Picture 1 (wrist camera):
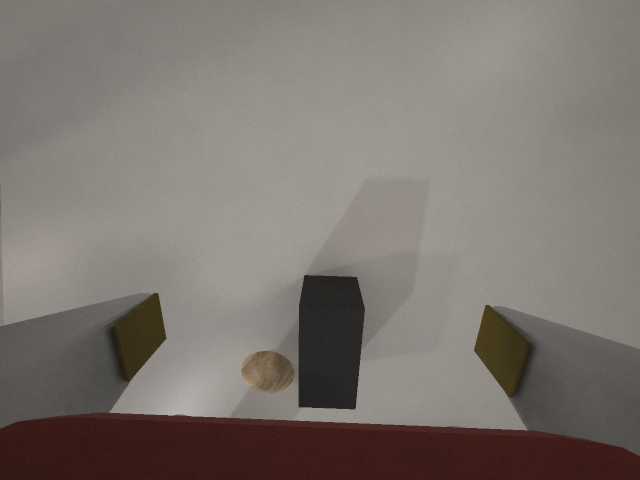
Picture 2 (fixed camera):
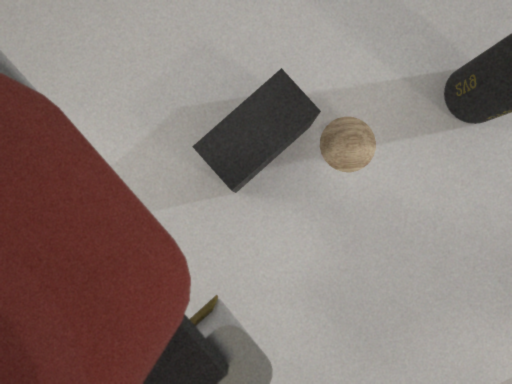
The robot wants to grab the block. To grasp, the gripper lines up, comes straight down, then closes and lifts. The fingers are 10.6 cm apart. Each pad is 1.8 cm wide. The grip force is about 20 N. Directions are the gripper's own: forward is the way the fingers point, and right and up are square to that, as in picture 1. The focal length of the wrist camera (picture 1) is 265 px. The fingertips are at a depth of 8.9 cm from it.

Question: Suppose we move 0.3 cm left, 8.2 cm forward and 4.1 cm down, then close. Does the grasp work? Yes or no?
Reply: Yes
